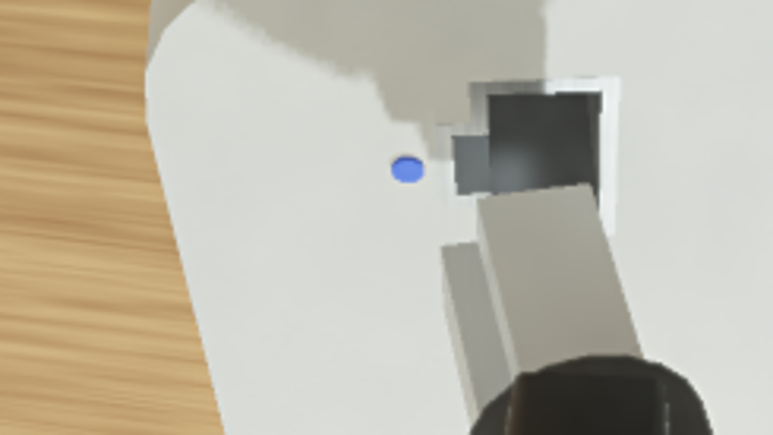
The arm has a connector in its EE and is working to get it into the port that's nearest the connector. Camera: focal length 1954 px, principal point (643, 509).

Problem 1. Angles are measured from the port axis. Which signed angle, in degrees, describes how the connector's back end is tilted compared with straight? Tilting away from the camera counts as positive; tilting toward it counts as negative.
-6°
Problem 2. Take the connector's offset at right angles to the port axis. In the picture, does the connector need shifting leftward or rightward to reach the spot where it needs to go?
It needs shifting rightward.
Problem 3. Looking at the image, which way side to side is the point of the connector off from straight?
Left
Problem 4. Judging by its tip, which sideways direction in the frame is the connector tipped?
Left
